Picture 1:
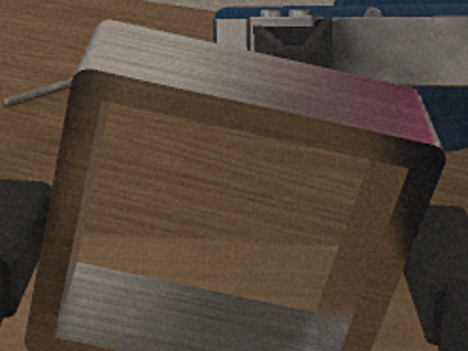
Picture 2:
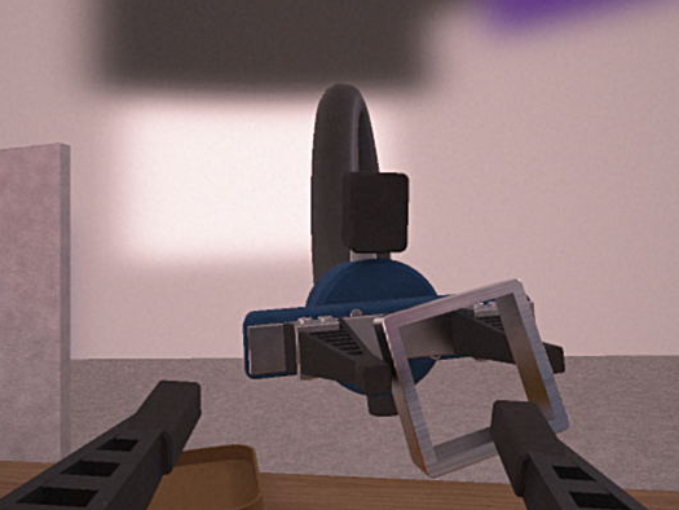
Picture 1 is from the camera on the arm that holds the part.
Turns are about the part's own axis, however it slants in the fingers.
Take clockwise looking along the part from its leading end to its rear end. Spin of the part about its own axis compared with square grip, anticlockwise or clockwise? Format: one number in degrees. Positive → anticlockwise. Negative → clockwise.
10.7
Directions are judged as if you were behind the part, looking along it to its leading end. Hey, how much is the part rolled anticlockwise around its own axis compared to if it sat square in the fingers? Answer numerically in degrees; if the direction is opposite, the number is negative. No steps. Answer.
-10.7
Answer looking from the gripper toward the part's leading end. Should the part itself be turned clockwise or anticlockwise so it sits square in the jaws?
anticlockwise
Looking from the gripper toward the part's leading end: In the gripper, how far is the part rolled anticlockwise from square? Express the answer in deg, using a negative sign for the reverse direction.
-10.7
